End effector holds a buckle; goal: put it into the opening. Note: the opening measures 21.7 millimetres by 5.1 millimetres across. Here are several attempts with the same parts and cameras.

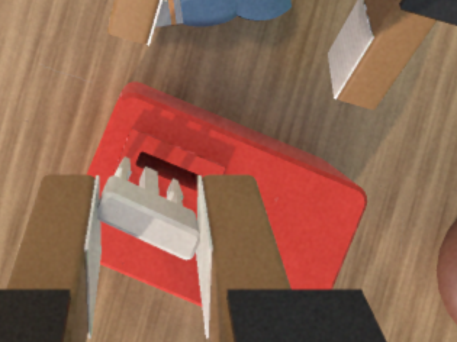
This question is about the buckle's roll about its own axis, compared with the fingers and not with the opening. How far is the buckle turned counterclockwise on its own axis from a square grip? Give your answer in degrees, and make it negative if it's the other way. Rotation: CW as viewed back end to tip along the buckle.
-24

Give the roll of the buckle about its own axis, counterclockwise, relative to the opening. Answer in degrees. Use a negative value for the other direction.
-2

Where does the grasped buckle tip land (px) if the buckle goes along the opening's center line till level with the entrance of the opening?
(148, 173)

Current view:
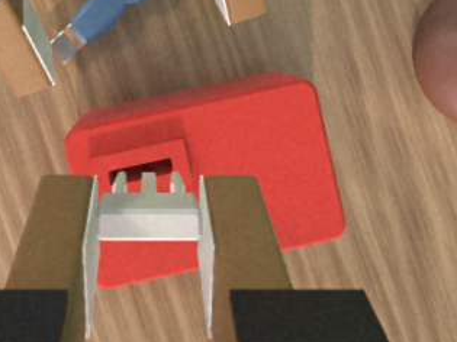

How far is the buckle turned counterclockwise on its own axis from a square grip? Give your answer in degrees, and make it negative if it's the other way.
0

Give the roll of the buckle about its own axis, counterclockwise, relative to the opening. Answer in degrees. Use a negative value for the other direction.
-12

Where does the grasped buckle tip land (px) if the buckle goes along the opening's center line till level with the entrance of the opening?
(148, 170)

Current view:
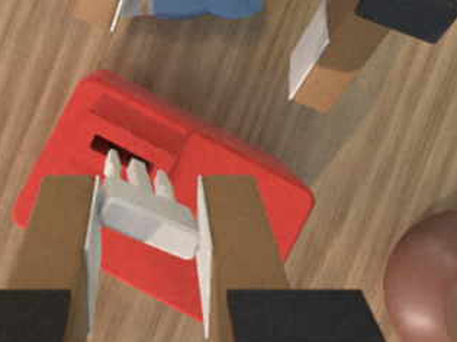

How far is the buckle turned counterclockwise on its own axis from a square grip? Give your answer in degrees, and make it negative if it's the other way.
-25

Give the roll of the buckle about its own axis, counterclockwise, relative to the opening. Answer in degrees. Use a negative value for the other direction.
3

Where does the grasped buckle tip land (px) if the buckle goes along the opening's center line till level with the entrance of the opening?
(135, 162)

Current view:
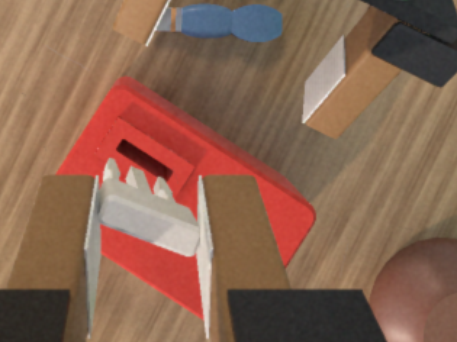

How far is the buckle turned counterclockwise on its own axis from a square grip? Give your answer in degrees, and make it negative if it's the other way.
-23

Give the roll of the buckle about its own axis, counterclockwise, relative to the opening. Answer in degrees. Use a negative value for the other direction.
10

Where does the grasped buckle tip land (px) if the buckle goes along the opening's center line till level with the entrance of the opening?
(135, 158)

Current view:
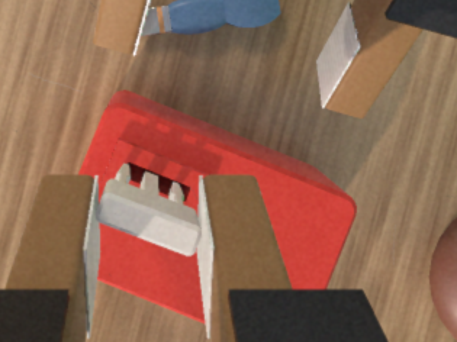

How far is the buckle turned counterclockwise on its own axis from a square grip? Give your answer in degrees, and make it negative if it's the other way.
-20

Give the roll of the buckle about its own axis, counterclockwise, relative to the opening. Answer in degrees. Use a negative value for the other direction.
2

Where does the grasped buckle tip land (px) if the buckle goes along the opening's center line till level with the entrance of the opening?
(149, 179)

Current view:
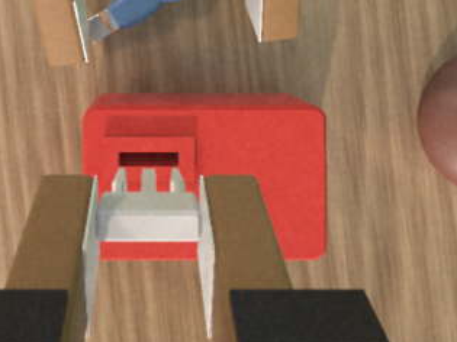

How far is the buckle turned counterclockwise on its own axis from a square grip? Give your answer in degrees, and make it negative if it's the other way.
0

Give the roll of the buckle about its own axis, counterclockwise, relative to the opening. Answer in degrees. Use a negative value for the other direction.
0

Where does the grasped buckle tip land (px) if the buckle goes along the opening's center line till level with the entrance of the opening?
(148, 159)

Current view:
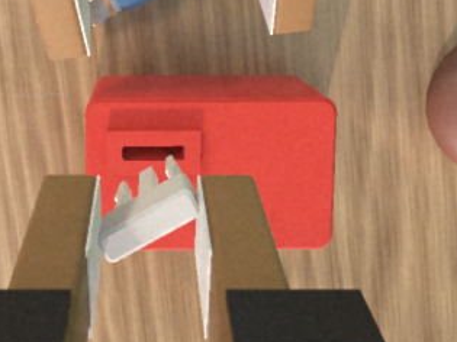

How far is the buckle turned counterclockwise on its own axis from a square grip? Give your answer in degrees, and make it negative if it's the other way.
29

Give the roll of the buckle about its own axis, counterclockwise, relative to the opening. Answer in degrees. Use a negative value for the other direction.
29

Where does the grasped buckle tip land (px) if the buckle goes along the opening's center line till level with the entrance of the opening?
(148, 157)

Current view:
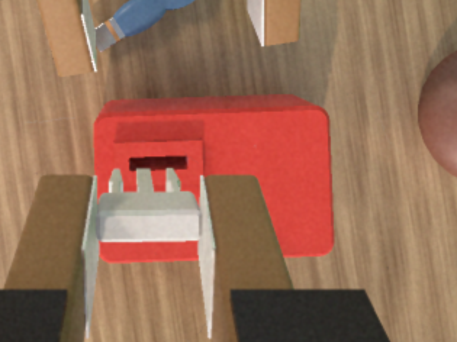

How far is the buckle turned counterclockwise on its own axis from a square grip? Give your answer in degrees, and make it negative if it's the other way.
0

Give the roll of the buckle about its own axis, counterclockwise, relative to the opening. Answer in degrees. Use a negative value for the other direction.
-2

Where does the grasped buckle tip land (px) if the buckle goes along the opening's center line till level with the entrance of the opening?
(143, 155)
